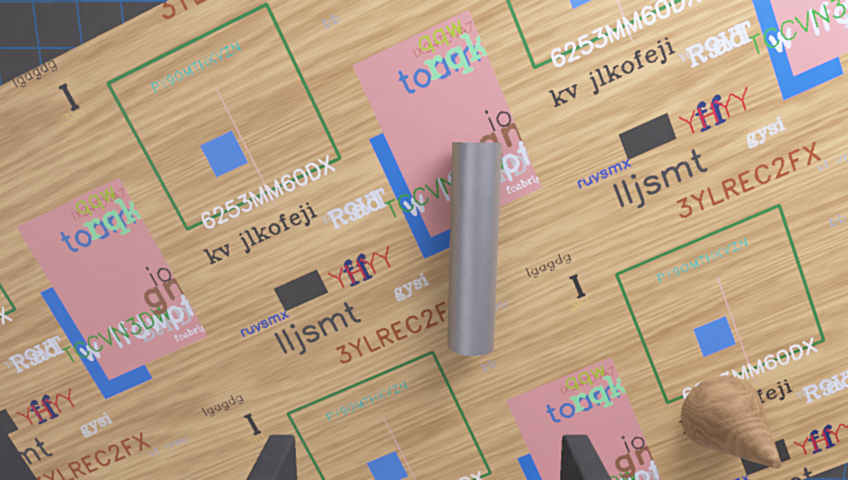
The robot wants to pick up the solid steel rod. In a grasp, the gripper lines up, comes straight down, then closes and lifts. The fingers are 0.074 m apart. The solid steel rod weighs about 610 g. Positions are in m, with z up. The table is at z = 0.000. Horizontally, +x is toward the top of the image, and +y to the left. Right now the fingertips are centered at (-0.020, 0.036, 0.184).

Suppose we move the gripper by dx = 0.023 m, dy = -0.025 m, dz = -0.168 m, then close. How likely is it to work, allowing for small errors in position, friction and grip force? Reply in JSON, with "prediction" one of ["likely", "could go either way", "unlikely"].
{"prediction": "could go either way"}

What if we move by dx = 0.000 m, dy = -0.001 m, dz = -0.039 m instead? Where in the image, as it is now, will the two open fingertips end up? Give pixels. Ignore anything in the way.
(326, 402) and (534, 402)

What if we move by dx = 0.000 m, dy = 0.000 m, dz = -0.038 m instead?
(323, 402) and (532, 402)
